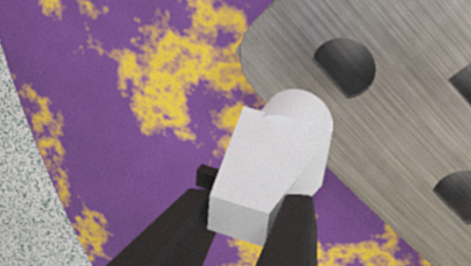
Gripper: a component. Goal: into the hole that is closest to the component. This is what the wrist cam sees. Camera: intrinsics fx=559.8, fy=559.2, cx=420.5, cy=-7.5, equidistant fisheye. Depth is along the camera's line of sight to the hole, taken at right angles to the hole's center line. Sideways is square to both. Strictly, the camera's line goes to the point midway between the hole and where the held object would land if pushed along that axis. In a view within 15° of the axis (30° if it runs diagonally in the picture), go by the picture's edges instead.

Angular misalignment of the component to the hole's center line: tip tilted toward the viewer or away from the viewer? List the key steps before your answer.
If it were straight, the component would be seen about 30° from end-on
It's seen about 28° from end-on
Its tail end leans 30 - 28 = 2° toward the viewer, so its tip points away from the viewer
So: away
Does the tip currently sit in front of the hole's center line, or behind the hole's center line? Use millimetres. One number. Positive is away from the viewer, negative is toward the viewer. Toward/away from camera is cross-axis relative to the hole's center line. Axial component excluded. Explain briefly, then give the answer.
Tip at (298, 121), hole at (343, 68)
Gap along the axis ≈ 21.7 mm
Pushed straight in, it lands at (311, 91)
Its miss has a component of 32.6 px away from the viewer
Scale that way ≈ 2.75 px/mm
Offset = 32.6 / 2.75 = 11.9 mm
So: 11.9
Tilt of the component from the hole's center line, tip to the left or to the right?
right
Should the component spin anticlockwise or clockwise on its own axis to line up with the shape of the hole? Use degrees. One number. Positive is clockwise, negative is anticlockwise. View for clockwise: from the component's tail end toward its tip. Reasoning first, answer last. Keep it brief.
Across its tip, its midline runs from (267, 112) to (330, 129)
Matched to the hole, that would run from (276, 95) to (320, 145)
So it's rolled about 38° anticlockwise
So: 38
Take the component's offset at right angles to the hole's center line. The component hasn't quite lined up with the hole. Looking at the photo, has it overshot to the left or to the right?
It has overshot to the left.
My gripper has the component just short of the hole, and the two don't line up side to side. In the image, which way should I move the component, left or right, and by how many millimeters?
Right, 6.9 mm
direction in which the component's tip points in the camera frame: [0.04, -0.18, 0.98]
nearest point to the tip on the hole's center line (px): (333, 96)
